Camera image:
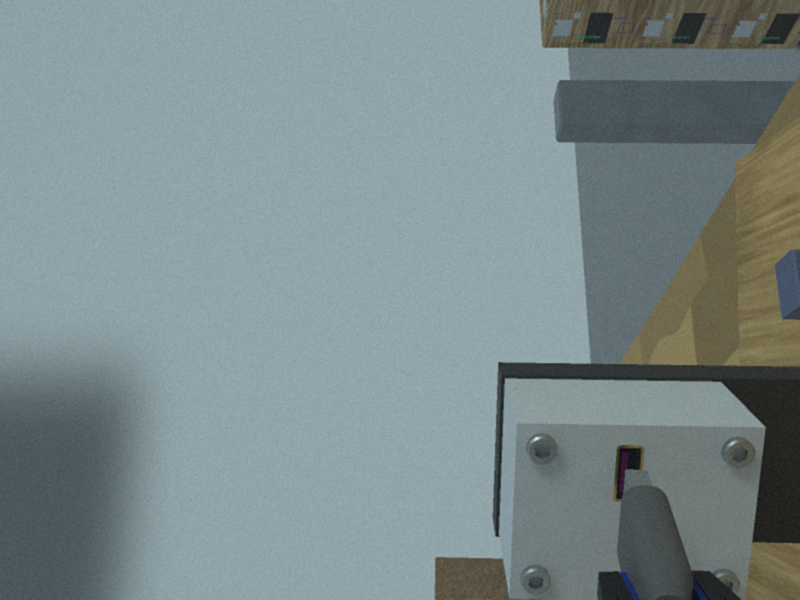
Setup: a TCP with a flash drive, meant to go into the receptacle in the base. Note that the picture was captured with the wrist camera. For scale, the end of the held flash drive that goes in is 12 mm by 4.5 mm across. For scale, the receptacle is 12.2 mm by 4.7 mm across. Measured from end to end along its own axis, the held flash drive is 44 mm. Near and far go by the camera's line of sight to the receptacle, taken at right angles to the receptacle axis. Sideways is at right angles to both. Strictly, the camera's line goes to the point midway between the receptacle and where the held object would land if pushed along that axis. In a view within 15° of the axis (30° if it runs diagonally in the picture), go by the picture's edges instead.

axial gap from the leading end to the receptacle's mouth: 8.2 mm
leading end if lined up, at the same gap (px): (637, 491)
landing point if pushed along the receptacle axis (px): (625, 477)
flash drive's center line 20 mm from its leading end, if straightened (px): (659, 545)
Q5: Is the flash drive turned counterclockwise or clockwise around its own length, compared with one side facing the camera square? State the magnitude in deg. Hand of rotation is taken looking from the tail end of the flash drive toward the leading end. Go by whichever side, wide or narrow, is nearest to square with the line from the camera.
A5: clockwise, 17°
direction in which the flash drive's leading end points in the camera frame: [0.13, -0.27, 0.95]
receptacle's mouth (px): (628, 473)
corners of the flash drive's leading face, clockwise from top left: (625, 468), (647, 470), (642, 522), (620, 520)
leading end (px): (634, 495)
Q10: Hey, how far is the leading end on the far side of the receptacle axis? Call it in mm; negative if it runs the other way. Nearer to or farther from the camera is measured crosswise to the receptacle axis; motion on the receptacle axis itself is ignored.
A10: 0.5
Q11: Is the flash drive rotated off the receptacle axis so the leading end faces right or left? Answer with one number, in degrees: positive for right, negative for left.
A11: 6
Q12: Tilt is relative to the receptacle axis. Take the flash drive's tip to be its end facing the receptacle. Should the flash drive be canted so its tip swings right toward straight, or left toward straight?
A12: Left
